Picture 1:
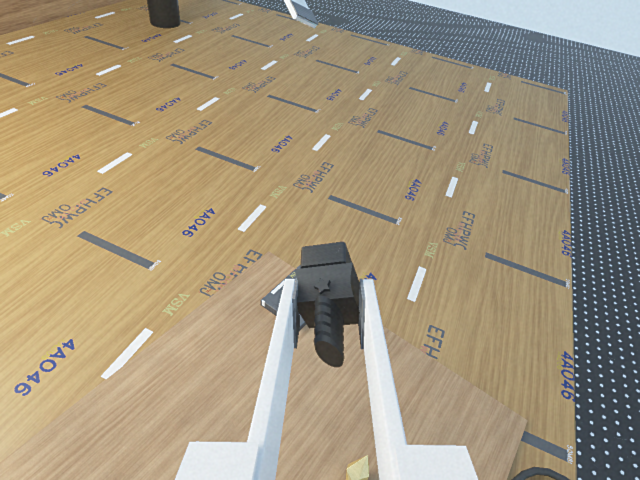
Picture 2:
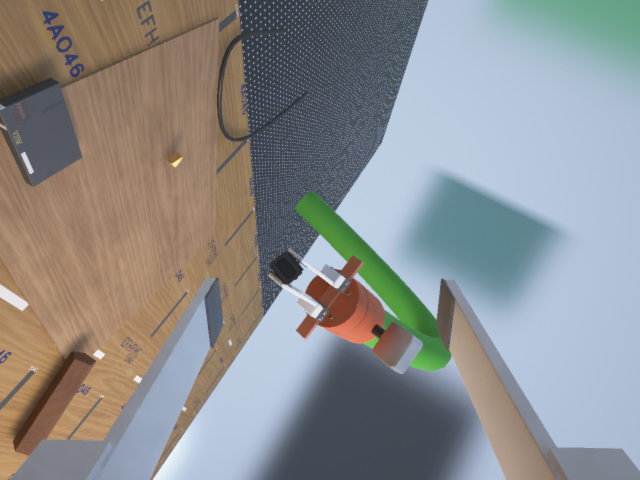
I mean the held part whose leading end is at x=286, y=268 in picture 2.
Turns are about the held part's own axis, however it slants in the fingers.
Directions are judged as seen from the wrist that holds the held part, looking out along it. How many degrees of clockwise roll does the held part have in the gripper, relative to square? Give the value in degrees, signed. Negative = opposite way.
-13
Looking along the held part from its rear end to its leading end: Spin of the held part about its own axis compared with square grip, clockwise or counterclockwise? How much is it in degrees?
counterclockwise, 13°
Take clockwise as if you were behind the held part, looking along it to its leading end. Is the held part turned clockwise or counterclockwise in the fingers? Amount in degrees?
counterclockwise, 13°
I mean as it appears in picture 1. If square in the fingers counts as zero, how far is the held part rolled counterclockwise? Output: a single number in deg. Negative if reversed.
13
